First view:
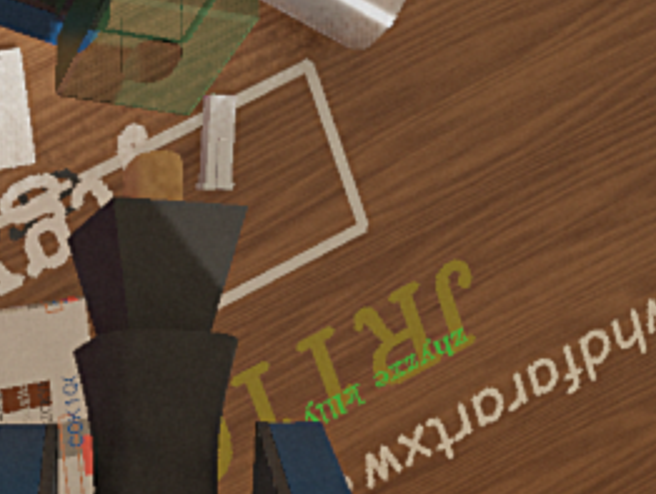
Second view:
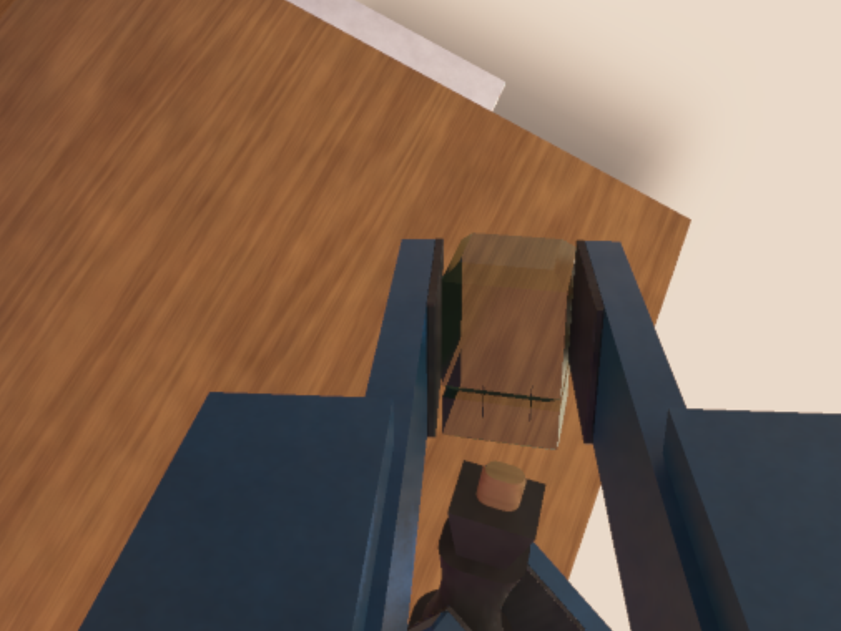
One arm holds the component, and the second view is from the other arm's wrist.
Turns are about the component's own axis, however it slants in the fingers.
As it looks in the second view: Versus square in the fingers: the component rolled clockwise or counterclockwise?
Counterclockwise
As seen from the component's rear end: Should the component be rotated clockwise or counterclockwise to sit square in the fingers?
Counterclockwise
